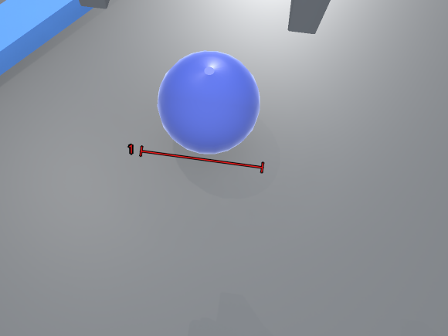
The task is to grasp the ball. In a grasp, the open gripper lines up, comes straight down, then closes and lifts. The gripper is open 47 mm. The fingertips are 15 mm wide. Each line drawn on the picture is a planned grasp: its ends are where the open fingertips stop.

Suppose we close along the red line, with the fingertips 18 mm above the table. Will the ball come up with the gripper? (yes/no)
no
